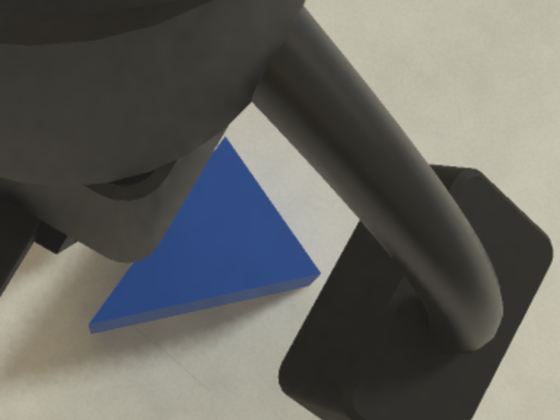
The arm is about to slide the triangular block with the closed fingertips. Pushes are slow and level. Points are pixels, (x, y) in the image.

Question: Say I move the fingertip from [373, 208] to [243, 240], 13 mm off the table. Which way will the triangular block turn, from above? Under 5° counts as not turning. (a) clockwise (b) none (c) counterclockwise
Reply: b
